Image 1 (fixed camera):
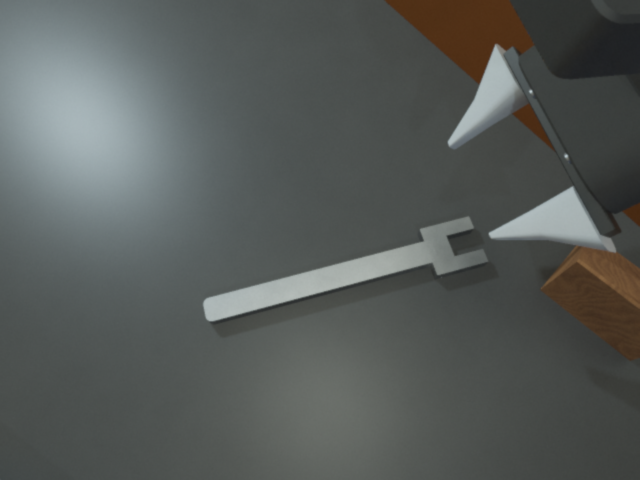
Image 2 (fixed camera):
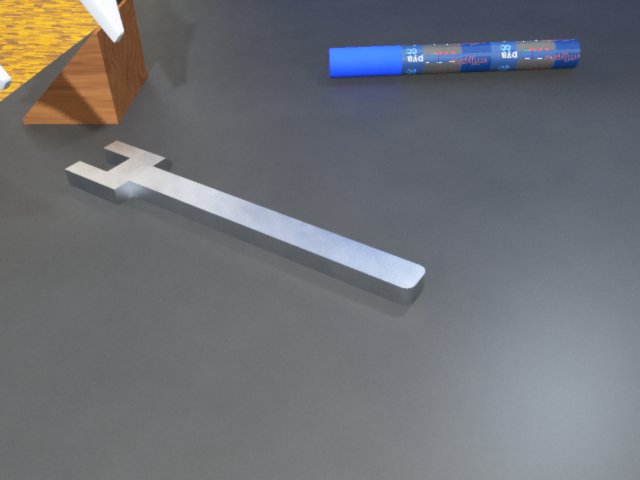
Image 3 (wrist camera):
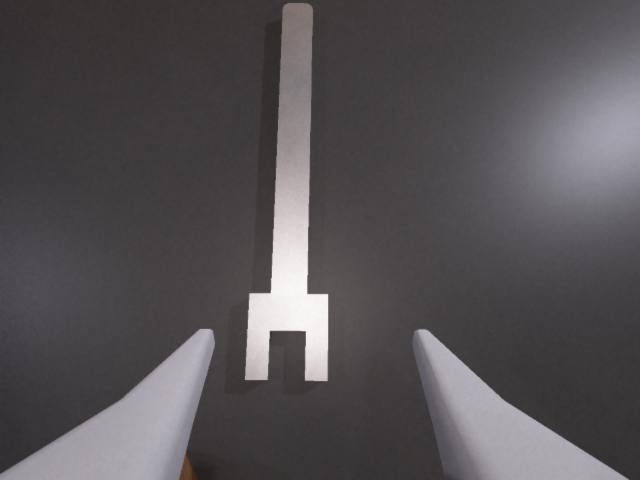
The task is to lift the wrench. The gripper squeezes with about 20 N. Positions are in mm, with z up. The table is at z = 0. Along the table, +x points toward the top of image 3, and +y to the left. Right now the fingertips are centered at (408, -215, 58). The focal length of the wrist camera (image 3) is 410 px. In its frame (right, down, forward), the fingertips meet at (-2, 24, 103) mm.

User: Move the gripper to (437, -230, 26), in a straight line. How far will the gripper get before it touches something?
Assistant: All the way

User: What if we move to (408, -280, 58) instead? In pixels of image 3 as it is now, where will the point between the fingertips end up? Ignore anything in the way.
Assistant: (570, 337)

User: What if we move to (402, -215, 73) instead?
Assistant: (313, 363)
